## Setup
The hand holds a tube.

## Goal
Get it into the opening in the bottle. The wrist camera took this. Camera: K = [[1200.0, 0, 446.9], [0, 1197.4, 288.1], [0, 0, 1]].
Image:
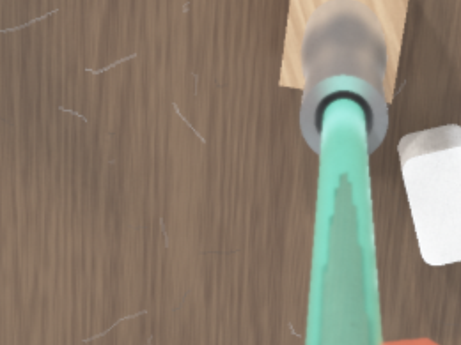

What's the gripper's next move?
It's lined up and straight, so guide it straight in.

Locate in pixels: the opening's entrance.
(344, 119)

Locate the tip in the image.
(344, 119)

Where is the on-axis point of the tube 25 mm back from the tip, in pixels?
(344, 154)

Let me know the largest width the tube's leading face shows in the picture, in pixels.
41

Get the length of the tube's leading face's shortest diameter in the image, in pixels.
40

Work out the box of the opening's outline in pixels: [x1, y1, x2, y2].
[314, 90, 373, 148]

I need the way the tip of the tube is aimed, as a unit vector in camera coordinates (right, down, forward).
[-0.08, -0.34, 0.94]

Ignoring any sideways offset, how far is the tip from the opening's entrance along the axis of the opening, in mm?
Hard to tell from nearly end-on: about 0 to 10 mm. A look from the side would help.

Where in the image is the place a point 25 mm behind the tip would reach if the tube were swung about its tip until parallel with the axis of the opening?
(344, 154)

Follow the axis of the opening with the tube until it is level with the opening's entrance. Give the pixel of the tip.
(344, 119)
